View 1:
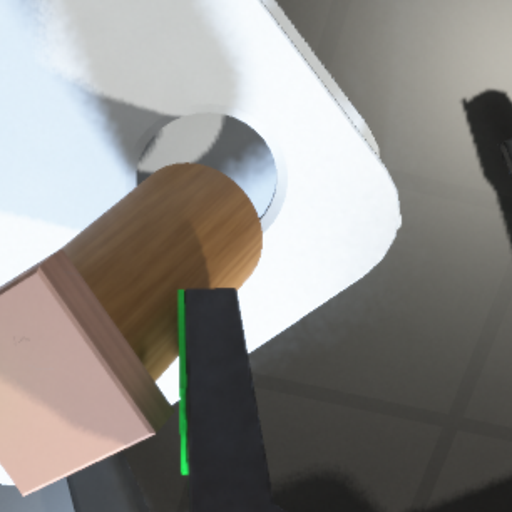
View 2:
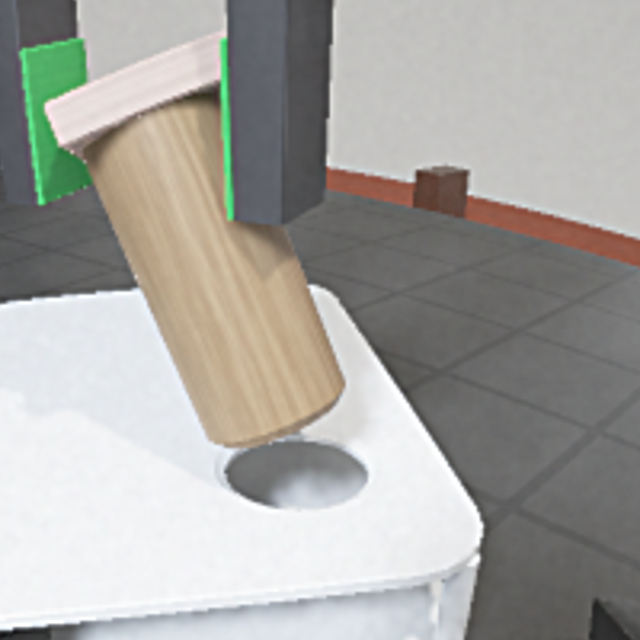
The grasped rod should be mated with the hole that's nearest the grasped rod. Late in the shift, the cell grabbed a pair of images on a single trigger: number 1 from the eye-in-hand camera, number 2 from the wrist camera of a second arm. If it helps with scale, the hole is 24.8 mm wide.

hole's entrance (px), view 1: [206, 182]
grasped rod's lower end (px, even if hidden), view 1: [200, 225]
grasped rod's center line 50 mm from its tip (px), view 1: [58, 360]
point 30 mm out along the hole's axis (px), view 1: [212, 253]
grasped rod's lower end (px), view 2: [280, 420]
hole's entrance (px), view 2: [297, 464]
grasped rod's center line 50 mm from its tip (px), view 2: [158, 129]
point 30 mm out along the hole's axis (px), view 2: [301, 296]
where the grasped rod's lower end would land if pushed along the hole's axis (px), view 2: [279, 473]
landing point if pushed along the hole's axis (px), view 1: [199, 203]
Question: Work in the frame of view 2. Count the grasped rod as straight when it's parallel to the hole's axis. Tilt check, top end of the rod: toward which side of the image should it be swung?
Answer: Right
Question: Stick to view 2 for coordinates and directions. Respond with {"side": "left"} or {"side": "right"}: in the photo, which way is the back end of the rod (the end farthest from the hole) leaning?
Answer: {"side": "left"}
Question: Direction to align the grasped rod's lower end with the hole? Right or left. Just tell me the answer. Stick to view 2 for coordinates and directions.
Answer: right
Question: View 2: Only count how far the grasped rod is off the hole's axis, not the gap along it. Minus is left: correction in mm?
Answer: 2.9 mm
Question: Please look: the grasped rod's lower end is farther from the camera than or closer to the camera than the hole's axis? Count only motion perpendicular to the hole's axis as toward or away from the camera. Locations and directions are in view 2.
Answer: closer
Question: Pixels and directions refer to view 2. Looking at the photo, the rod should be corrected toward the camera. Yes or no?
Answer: No
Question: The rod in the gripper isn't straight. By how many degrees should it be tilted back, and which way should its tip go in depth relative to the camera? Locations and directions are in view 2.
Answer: 11°, tip away from the camera
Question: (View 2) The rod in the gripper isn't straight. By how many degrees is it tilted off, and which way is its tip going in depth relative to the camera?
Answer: 11°, tip toward the camera
